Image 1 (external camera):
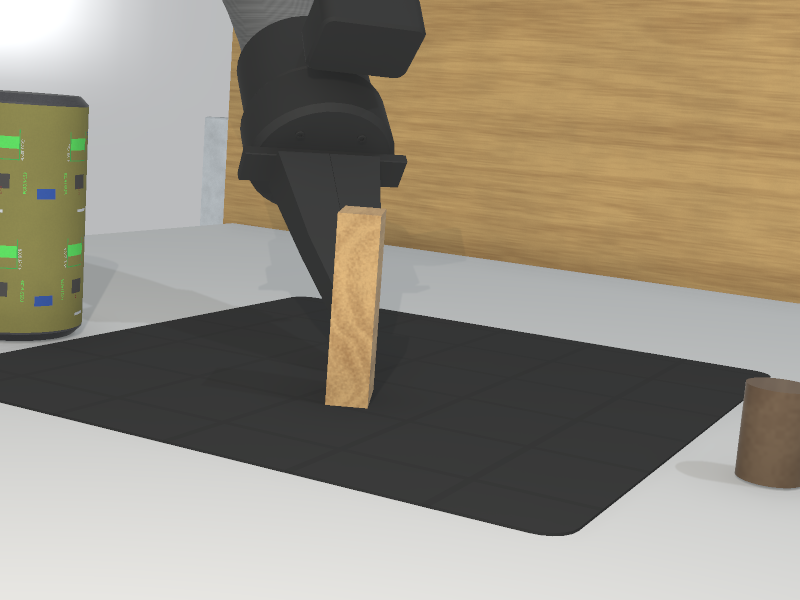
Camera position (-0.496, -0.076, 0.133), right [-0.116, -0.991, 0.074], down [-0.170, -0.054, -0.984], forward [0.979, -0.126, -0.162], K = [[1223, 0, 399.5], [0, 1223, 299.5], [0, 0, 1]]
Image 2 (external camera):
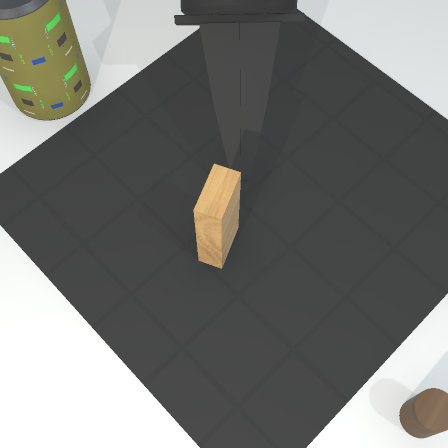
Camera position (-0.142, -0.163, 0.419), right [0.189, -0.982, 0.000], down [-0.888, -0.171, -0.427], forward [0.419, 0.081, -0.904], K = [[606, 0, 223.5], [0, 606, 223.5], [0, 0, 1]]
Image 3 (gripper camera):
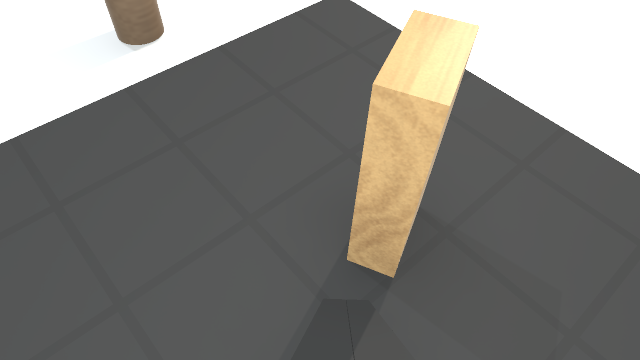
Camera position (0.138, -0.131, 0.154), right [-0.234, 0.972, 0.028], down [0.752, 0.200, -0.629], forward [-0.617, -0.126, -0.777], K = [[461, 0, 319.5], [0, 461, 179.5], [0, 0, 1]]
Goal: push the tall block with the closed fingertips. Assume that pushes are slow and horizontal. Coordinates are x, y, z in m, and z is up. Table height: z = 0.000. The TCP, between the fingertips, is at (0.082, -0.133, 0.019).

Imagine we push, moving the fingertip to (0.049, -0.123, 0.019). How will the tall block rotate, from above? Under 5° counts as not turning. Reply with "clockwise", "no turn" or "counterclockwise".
counterclockwise
